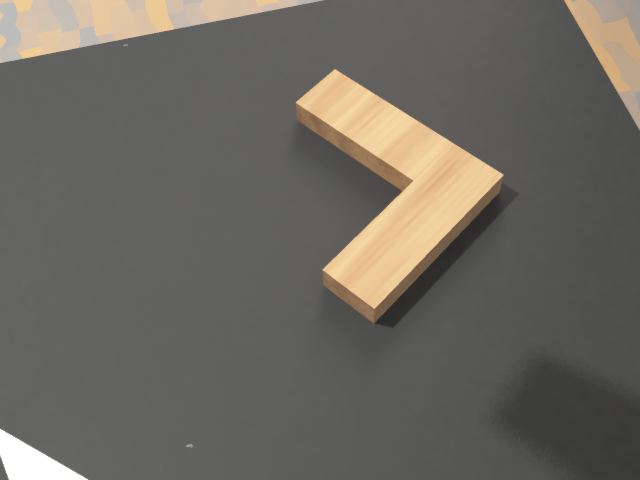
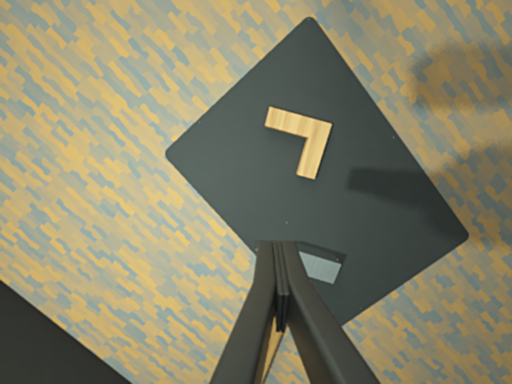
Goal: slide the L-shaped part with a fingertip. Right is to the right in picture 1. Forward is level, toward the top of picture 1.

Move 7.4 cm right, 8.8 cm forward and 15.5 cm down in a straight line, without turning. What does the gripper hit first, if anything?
Nothing
